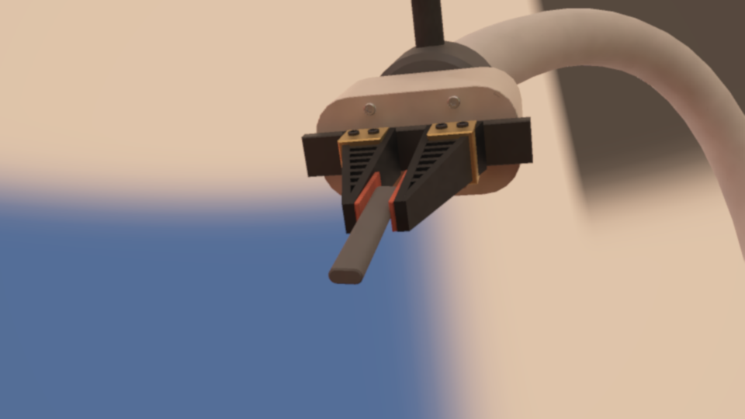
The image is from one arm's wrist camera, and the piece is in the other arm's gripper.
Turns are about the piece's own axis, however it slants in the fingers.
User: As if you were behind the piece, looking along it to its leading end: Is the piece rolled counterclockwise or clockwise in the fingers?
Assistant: counterclockwise

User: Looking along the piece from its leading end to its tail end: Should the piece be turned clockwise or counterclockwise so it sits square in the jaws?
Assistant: counterclockwise
